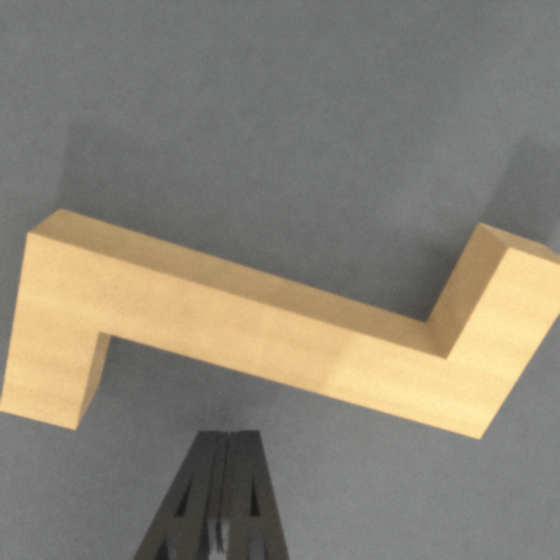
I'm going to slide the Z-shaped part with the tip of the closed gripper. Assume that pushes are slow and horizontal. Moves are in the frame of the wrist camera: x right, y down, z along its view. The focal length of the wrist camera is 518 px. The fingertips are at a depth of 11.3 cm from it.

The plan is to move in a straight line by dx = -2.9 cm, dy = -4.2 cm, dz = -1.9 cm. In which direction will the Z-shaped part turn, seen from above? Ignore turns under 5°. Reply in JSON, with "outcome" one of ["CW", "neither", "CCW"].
{"outcome": "CW"}

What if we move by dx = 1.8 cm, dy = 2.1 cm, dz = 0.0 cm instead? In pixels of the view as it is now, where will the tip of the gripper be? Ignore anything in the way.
(310, 539)

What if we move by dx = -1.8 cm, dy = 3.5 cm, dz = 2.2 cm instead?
(169, 554)
